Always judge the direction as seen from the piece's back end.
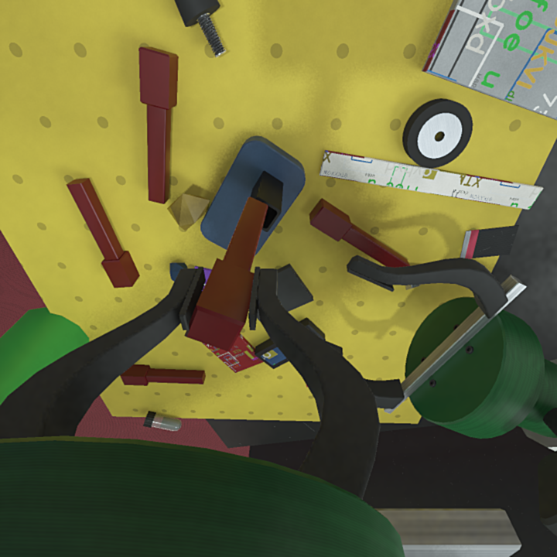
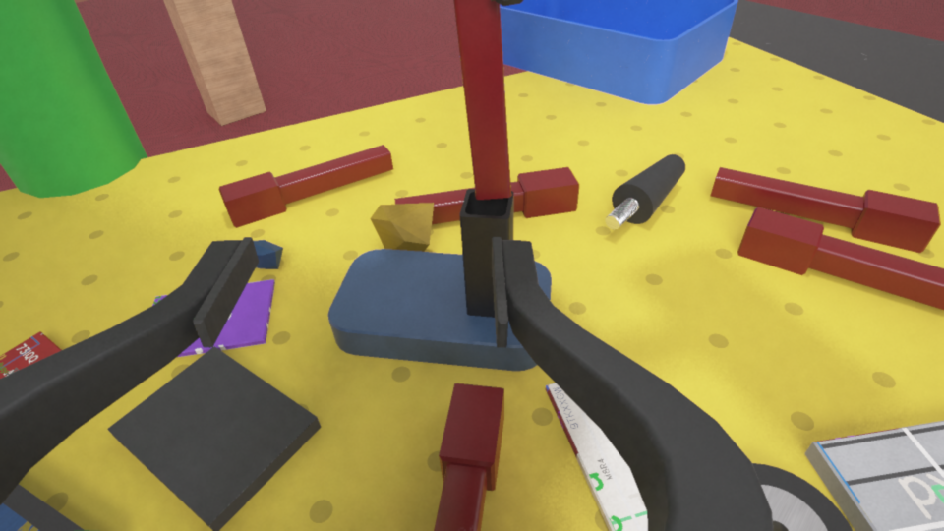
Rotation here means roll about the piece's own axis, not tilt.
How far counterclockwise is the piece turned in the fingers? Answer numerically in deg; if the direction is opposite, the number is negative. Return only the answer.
-25.0
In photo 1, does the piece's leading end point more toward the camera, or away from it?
away
